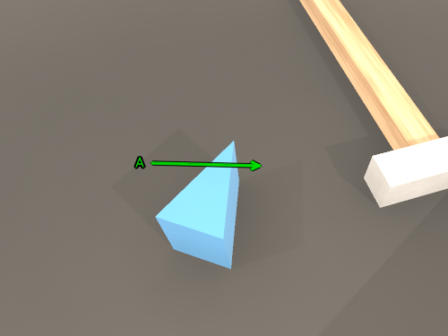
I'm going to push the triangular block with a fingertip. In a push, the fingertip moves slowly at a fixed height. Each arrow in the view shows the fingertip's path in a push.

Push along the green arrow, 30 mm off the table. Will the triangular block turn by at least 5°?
Yes.

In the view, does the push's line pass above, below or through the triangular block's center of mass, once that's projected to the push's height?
Above it

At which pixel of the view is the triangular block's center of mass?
(210, 214)

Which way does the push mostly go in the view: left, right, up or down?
right

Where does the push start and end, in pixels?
From (152, 163) to (259, 165)
